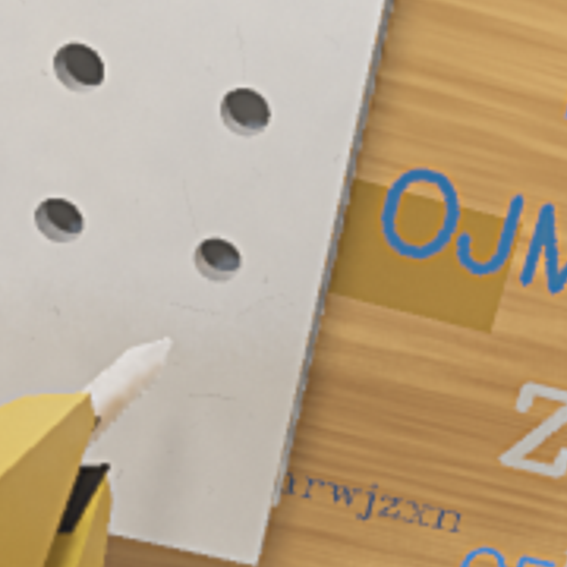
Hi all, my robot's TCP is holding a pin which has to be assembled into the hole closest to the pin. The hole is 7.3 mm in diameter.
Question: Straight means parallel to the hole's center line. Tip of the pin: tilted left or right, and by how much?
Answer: Right by 8.6°
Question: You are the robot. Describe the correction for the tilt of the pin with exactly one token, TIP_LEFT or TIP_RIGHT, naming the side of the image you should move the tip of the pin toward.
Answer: TIP_LEFT
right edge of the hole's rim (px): (241, 260)
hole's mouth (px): (217, 260)
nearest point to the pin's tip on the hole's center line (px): (192, 300)
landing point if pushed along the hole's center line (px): (195, 298)
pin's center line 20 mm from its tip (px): (104, 401)
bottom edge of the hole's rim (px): (220, 282)
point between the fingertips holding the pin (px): (74, 443)
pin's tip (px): (168, 341)
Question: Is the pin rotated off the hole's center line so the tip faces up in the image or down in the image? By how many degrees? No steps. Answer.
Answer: down, 1.8 degrees
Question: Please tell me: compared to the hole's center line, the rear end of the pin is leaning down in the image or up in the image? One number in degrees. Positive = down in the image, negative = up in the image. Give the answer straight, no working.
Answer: -1.8
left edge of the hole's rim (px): (193, 260)
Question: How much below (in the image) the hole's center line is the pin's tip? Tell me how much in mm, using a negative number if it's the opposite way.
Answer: 6.4
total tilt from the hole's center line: 8.8 degrees
